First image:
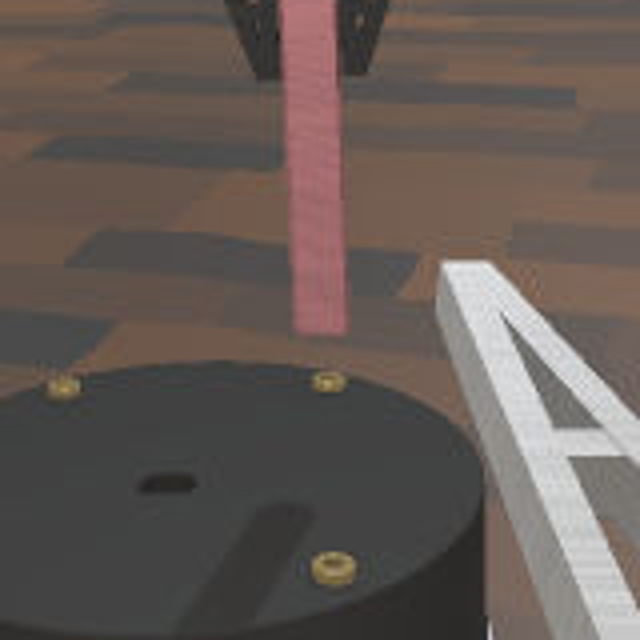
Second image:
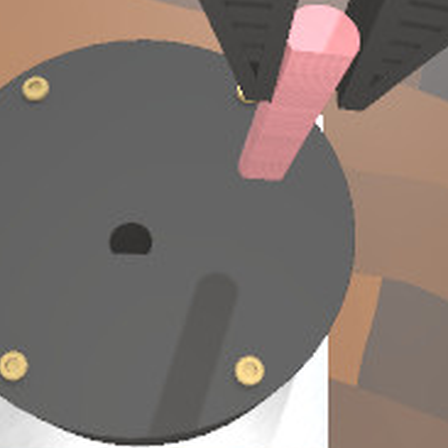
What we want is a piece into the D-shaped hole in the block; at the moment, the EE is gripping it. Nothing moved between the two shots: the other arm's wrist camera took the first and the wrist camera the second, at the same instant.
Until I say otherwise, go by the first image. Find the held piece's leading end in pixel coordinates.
(322, 326)
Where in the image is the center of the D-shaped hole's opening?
(167, 485)
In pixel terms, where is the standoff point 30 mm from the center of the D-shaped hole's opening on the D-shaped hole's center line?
(155, 326)
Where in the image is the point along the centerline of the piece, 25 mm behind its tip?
(316, 197)
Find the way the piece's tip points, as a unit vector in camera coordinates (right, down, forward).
[0.08, 0.93, 0.37]
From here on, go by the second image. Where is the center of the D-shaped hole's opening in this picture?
(130, 242)
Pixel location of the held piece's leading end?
(261, 166)
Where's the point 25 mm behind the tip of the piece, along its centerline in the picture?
(280, 126)
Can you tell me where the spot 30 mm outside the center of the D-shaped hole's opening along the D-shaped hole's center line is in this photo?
(124, 194)
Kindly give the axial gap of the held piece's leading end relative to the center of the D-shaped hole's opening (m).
0.026 m
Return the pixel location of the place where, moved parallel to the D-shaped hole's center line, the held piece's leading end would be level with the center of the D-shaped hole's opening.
(248, 209)
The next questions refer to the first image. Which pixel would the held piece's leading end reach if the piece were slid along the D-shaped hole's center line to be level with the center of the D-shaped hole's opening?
(328, 458)
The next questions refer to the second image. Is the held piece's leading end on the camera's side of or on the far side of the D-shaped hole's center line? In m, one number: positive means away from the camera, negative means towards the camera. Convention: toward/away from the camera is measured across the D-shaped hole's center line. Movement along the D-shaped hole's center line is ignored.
0.012
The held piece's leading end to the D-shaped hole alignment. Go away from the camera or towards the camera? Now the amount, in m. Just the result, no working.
Towards, 0.012 m
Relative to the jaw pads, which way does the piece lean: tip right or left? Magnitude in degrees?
0°
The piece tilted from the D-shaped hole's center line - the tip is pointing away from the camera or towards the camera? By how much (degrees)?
Away, 8°
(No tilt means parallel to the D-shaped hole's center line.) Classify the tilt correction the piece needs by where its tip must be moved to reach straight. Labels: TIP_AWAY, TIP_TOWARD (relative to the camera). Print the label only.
TIP_TOWARD
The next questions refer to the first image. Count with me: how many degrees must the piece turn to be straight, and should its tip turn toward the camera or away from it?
8 degrees, toward the camera.
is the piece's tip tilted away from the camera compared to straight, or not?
yes
